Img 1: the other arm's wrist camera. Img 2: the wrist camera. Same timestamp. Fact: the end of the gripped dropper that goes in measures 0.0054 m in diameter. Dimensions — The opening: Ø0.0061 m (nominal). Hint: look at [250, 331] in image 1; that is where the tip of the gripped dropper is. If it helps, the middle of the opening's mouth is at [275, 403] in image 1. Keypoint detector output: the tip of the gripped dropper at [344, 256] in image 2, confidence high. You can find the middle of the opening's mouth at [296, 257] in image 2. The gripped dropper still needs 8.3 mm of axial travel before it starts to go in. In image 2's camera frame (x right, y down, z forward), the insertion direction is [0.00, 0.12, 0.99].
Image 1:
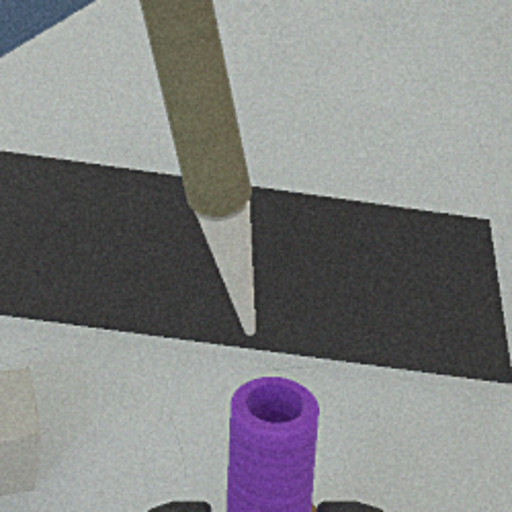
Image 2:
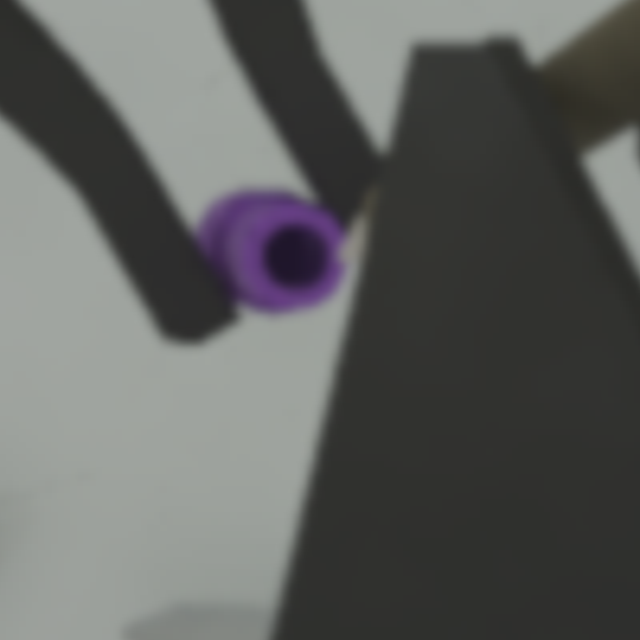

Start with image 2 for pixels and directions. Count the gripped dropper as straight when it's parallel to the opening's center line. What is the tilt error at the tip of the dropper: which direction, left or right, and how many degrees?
Left, 7°

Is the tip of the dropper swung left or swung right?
It's swung left.

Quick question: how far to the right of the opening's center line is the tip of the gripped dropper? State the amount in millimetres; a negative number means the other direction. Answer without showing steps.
3

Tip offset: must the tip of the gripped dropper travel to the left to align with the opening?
Yes

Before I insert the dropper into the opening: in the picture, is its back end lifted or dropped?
Lifted

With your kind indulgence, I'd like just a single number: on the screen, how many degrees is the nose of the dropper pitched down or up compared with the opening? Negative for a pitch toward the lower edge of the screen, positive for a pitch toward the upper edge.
-11°
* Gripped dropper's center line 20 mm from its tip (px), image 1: [216, 178]
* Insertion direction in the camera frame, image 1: [-0.01, 0.91, 0.42]
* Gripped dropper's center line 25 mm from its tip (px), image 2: [429, 198]
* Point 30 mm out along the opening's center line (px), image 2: [340, 268]
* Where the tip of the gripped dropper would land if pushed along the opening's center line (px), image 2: [331, 253]
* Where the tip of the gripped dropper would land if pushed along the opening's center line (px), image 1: [247, 394]
